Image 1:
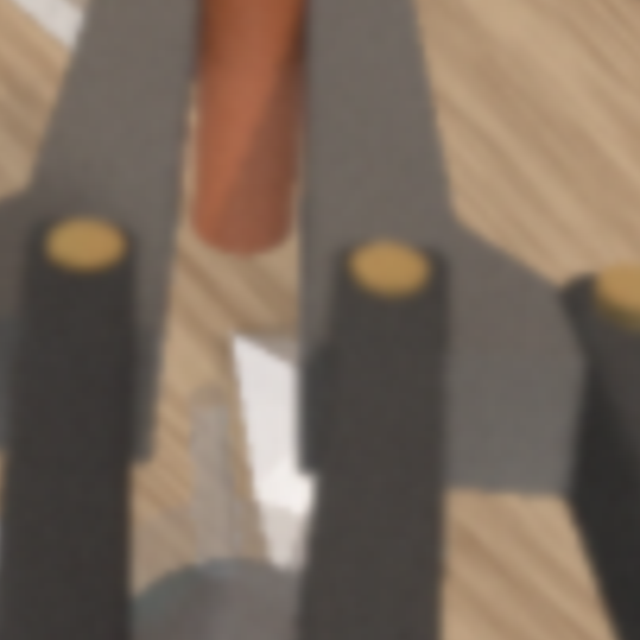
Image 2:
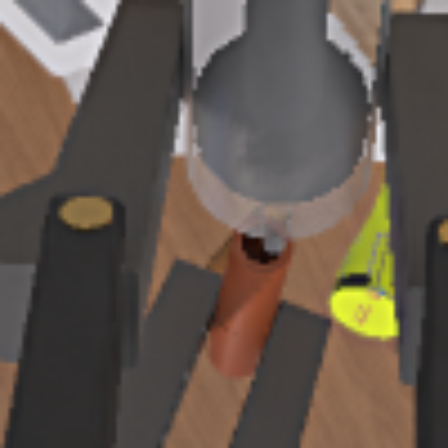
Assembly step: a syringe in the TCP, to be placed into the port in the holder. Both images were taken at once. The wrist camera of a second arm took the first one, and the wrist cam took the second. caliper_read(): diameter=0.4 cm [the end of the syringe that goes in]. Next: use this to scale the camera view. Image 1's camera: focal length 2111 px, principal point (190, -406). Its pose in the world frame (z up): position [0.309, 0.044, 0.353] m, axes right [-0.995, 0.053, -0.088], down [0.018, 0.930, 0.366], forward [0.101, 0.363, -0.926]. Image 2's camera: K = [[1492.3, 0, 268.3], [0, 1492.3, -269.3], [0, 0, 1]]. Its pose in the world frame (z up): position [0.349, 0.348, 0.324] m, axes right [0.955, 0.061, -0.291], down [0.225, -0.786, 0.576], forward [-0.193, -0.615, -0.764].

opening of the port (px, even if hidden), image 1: (242, 222)
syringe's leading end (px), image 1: (206, 396)
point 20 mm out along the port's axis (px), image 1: (232, 408)
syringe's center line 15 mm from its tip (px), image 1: (217, 539)
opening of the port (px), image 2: (262, 243)
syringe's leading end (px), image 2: (274, 242)
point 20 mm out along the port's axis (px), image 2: (283, 163)
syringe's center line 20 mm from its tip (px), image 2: (279, 157)
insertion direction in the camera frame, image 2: [-0.14, 0.75, 0.64]
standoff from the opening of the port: 12.8 mm
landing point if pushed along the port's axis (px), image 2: (261, 291)
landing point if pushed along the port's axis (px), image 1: (212, 273)

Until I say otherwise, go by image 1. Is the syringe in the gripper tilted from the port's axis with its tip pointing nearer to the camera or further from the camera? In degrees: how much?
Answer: further, 3°

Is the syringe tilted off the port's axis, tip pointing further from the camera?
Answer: yes

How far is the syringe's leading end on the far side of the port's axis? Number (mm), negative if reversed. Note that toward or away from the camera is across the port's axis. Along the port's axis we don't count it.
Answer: -6.9

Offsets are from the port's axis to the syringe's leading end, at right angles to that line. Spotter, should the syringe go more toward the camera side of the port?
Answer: No

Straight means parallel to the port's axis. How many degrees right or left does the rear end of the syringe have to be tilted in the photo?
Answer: 6° left.

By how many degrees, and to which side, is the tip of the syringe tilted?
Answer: 6° to the left

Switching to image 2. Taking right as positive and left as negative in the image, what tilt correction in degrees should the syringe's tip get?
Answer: -6°

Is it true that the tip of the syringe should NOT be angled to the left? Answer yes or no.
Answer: no
